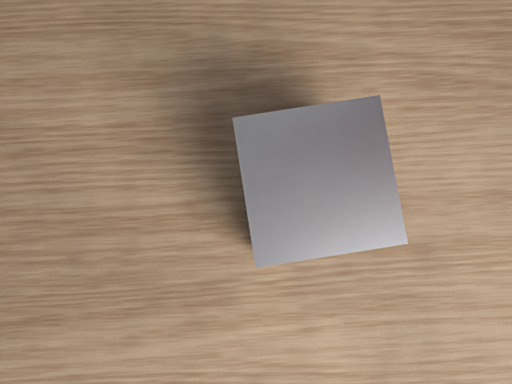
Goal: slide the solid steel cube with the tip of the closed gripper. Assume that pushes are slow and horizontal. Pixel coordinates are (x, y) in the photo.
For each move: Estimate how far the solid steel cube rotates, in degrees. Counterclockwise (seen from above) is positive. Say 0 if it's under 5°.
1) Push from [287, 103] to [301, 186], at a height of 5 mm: 0
